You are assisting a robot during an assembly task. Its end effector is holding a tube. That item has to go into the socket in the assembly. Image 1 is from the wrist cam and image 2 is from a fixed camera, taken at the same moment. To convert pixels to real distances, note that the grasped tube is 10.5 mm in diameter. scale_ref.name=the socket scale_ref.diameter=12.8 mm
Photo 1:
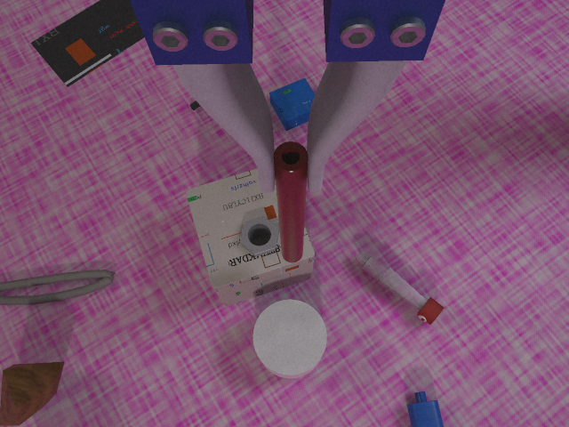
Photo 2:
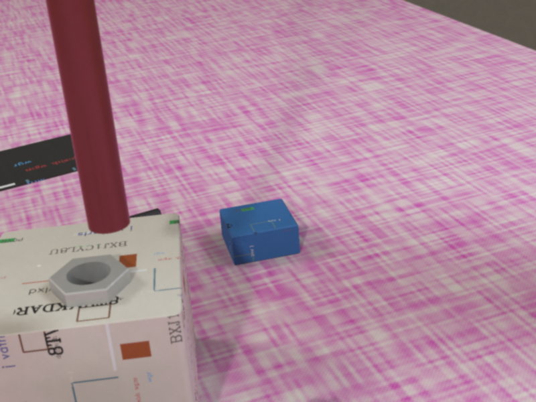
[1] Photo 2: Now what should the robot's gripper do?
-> Shift the tube 7.7 mm left and 24.4 mm away from the camera. Then guide it straight in.
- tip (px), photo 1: [292, 252]
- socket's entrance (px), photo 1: [259, 234]
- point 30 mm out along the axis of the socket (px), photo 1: [255, 215]
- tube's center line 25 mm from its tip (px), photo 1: [291, 236]
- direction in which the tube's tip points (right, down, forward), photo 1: [0.01, 0.37, 0.93]
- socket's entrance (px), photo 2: [88, 273]
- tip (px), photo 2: [109, 223]
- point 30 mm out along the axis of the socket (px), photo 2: [70, 178]
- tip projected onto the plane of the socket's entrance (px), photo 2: [124, 312]
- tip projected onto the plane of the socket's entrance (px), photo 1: [292, 266]
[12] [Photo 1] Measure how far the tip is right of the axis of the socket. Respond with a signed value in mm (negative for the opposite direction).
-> 15.7
